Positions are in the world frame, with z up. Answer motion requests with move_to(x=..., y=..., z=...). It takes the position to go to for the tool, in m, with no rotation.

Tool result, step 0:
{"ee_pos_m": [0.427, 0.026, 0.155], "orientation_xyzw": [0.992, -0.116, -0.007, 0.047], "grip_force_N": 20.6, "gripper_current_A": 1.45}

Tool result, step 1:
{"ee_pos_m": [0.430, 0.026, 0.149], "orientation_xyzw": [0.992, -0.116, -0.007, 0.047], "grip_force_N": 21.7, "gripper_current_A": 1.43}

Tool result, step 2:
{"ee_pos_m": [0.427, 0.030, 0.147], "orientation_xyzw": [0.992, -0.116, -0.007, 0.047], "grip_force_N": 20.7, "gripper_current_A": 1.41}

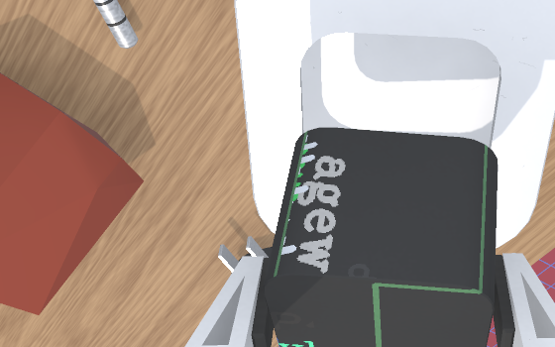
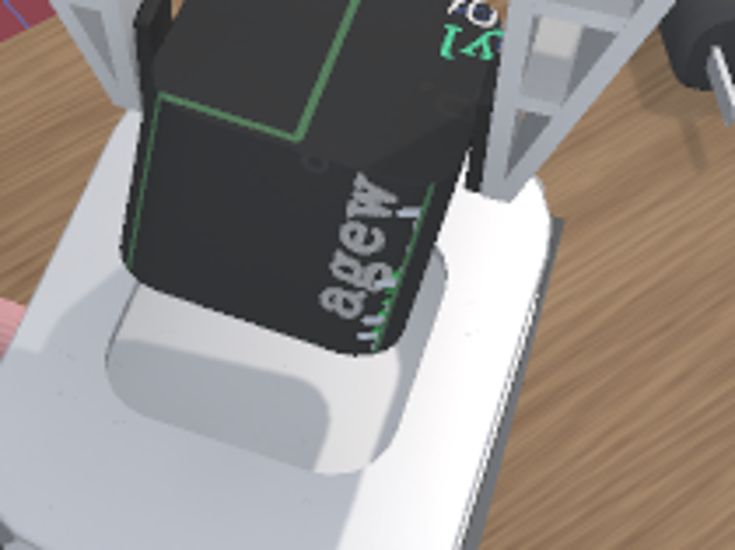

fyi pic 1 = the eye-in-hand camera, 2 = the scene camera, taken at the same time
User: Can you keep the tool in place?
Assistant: move_to(x=0.427, y=0.030, z=0.147)

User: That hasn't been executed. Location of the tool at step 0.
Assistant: [0.427, 0.026, 0.155]

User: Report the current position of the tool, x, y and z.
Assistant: [0.427, 0.030, 0.147]
